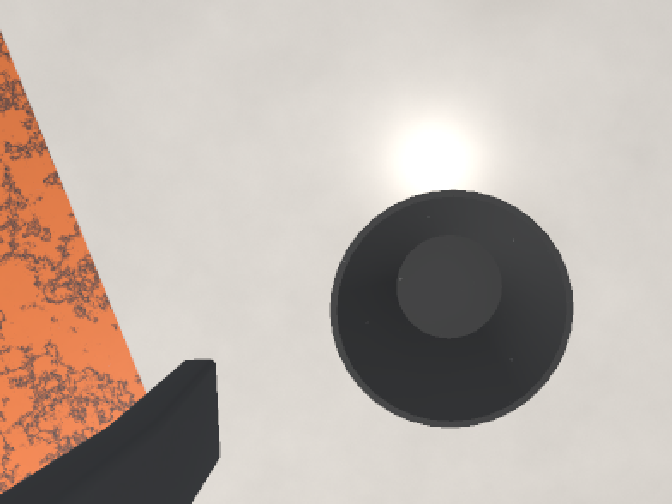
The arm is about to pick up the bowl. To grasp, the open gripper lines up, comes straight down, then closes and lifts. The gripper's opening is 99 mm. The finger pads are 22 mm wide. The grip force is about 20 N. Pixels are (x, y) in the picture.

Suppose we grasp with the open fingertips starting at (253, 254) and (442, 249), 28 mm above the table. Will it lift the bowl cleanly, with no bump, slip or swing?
No.
